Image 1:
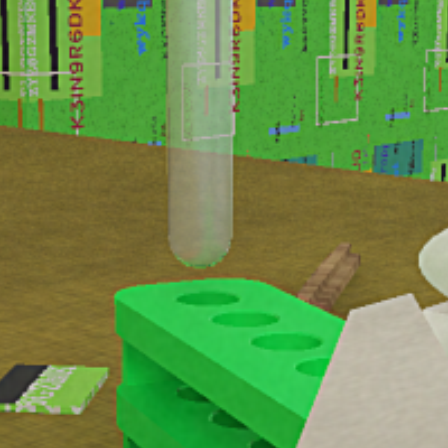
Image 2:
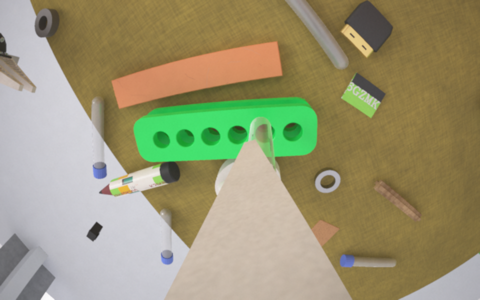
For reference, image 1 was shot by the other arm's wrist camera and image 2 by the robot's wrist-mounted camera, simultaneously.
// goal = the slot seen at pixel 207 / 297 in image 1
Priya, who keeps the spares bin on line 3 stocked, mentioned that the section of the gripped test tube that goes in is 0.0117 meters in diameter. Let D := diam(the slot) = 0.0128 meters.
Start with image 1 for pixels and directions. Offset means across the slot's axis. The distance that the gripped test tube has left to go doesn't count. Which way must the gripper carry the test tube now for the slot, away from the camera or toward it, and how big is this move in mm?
Away from the camera, 22.6 mm.
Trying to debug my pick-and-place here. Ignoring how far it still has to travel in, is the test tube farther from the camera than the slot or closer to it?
Closer
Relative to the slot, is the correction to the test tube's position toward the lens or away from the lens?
Away from the lens
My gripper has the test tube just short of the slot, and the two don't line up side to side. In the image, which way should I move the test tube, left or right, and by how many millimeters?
Right, 1.5 mm
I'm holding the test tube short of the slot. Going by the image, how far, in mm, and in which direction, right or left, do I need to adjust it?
1.5 mm, right
